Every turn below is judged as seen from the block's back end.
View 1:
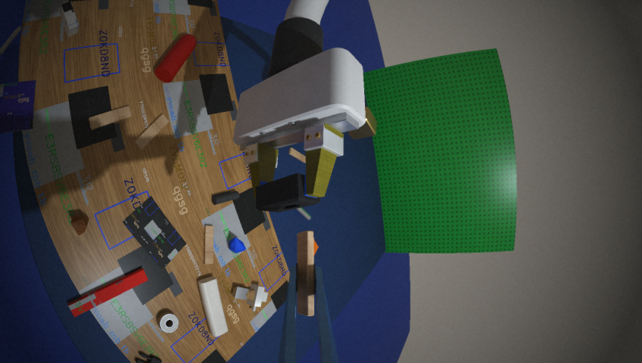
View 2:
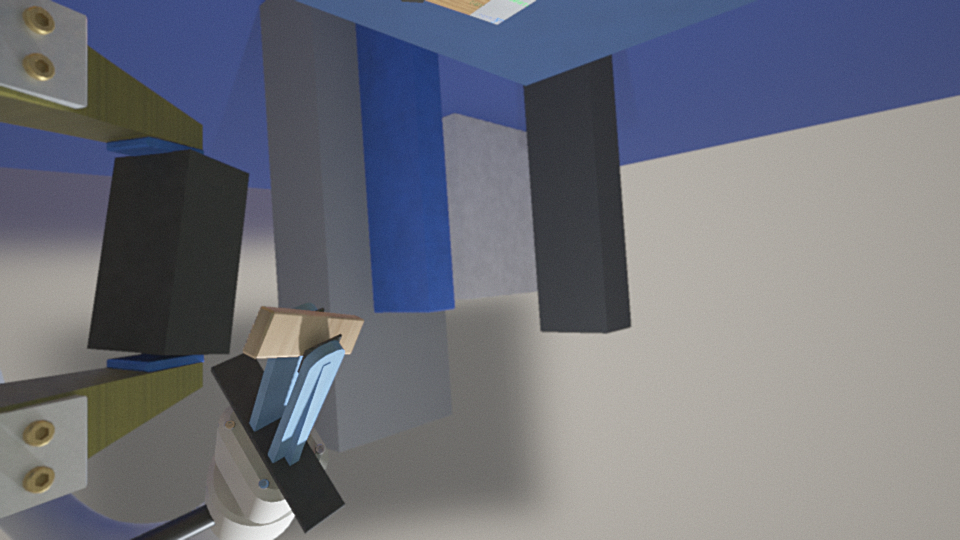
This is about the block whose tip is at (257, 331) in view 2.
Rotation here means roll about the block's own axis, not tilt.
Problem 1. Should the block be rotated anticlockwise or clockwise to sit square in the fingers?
anticlockwise

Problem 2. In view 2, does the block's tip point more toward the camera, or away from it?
toward
